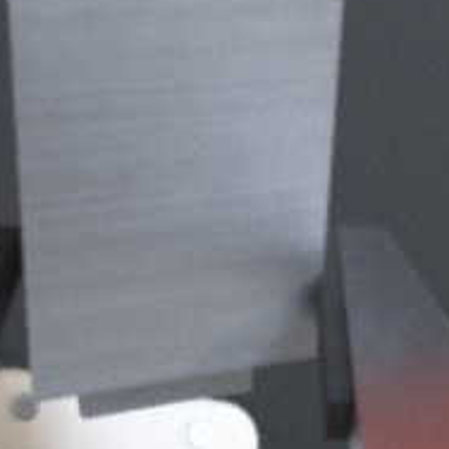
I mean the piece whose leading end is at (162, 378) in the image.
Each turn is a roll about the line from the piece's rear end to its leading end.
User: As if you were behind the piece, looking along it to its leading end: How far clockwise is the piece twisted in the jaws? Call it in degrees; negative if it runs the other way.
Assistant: -16
